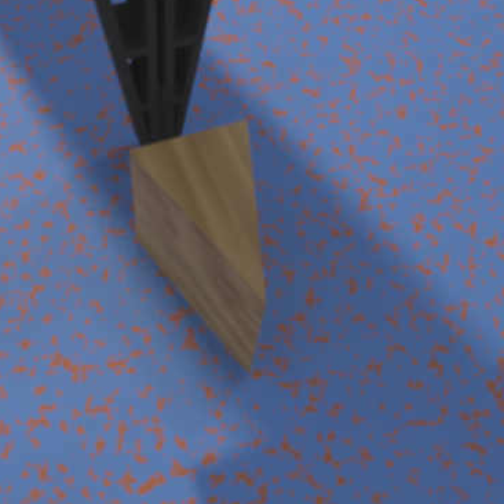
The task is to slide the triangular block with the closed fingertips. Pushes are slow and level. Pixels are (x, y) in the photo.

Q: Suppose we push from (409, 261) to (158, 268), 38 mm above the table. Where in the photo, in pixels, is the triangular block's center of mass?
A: (208, 233)

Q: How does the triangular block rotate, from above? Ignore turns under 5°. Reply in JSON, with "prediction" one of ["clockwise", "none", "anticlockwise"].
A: {"prediction": "clockwise"}
